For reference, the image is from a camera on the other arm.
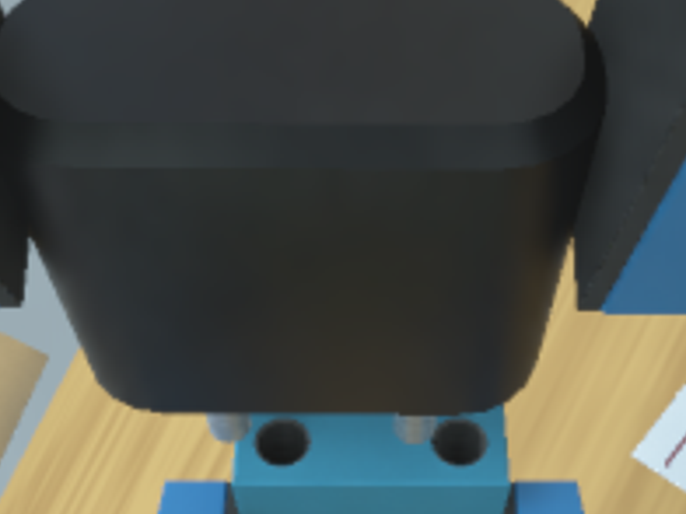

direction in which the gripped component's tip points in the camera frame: [0.00, 0.48, 0.87]
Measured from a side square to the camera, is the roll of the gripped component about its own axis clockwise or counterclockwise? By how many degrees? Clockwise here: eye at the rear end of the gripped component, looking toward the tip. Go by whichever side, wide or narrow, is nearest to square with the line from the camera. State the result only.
clockwise, 6°
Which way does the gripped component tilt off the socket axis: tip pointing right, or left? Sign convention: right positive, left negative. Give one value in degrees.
0
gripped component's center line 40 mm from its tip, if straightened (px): [295, 123]
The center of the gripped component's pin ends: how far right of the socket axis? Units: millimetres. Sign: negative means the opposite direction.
-5.1
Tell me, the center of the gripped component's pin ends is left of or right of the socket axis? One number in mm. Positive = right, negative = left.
-5.1
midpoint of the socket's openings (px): [370, 441]
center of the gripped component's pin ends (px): [322, 427]
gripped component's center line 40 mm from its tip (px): [295, 123]
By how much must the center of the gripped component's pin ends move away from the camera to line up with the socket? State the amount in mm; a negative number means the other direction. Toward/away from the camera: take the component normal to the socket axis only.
+0.1
